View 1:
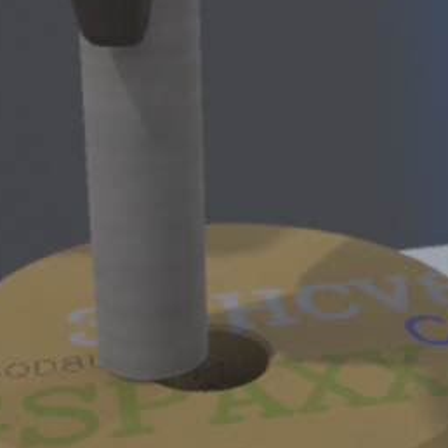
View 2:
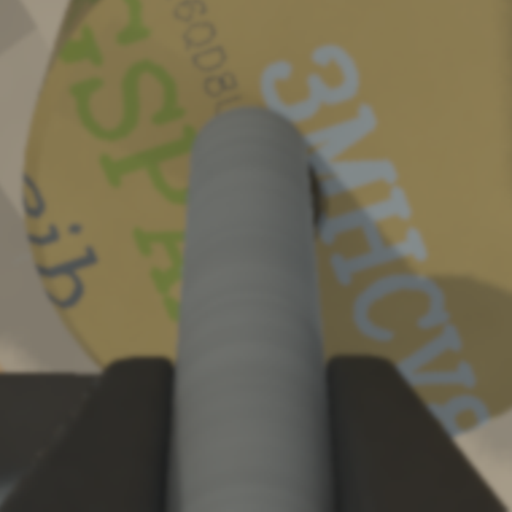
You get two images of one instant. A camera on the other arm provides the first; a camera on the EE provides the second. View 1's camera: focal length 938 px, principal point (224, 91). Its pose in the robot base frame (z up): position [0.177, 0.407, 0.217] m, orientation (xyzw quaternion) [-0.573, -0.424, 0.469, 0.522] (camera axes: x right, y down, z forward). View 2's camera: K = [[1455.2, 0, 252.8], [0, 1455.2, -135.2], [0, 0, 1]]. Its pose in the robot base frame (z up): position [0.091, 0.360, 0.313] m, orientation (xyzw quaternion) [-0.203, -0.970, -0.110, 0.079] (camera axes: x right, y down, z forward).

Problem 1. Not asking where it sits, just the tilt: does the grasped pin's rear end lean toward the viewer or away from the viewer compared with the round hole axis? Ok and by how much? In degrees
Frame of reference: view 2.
0°
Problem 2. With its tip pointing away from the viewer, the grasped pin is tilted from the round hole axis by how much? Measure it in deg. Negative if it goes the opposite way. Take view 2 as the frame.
0
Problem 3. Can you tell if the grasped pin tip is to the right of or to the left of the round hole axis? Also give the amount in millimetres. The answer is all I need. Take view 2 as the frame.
left, 0.6 mm
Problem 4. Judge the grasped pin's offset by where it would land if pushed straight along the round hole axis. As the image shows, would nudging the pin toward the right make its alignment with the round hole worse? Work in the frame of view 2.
No
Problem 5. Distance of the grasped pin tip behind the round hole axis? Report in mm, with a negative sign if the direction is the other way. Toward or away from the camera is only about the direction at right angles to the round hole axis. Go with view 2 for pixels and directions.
-5.0
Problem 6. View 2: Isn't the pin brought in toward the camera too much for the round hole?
Yes
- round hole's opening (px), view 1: (205, 355)
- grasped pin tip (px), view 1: (153, 351)
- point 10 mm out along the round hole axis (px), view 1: (202, 258)
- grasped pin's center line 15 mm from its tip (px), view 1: (147, 203)
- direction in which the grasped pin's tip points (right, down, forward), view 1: [0.02, 0.97, 0.22]
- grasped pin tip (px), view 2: (249, 159)
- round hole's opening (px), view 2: (256, 205)
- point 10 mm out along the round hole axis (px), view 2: (257, 266)
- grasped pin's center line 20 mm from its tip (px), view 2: (249, 285)
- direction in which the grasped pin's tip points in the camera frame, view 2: [-0.01, -0.29, 0.96]
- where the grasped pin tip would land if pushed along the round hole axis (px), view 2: (249, 156)
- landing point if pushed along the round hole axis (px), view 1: (153, 355)
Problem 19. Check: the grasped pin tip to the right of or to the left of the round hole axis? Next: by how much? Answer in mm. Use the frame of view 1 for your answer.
left, 5.0 mm
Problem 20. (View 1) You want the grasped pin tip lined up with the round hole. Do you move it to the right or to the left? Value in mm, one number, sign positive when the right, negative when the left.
5.0
